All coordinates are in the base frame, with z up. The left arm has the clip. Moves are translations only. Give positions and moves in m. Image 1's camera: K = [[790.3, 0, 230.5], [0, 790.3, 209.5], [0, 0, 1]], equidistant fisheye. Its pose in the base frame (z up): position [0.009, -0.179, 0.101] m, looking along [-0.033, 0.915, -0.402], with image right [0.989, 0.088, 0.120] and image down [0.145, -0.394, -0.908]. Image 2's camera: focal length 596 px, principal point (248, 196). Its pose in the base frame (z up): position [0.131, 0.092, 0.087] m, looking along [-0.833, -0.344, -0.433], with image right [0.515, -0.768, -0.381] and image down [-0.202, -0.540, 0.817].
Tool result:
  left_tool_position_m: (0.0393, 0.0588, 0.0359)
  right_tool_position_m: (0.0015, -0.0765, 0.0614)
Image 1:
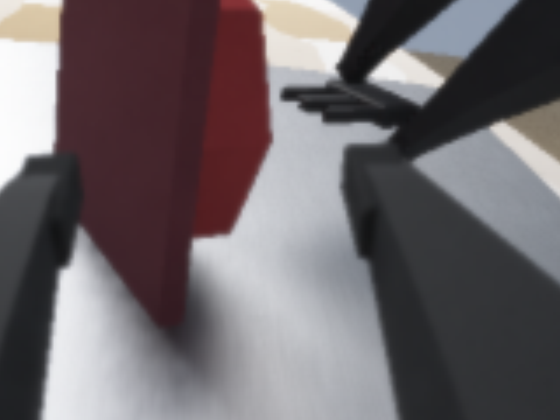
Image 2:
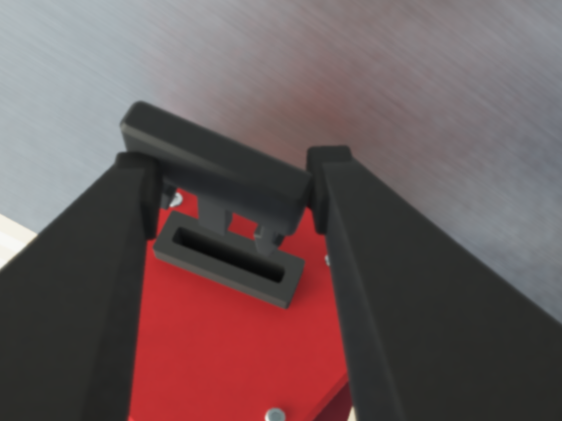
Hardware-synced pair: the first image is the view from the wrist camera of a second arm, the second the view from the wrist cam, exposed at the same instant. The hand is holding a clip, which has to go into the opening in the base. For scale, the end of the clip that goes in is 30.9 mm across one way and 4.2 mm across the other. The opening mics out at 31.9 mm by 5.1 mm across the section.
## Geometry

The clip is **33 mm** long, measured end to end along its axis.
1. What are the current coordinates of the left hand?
(0.0393, 0.0588, 0.0359)

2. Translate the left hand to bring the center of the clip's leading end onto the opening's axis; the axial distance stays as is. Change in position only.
(-0.0001, 0.0001, -0.0055)

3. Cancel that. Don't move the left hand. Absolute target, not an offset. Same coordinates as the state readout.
(0.0393, 0.0588, 0.0359)
